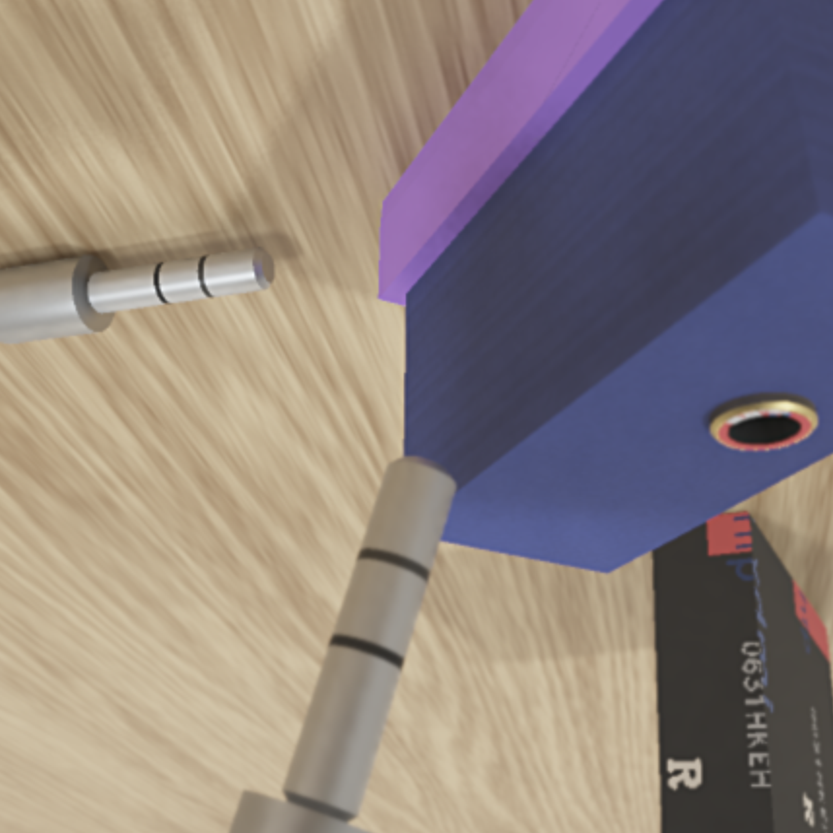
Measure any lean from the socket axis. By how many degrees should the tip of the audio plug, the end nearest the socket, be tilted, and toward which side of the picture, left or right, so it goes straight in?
17° to the left

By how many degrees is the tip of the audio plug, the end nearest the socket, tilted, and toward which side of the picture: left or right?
17° to the right

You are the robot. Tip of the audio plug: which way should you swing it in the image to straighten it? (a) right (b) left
b

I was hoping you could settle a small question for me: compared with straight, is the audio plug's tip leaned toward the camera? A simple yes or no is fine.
Yes

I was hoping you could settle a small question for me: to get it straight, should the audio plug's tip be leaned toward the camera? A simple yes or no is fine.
No

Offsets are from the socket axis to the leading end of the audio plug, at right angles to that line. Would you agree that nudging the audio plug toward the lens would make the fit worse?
Yes

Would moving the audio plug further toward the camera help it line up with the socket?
No

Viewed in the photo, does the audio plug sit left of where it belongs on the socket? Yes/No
Yes

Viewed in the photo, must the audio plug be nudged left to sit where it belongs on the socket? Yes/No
No
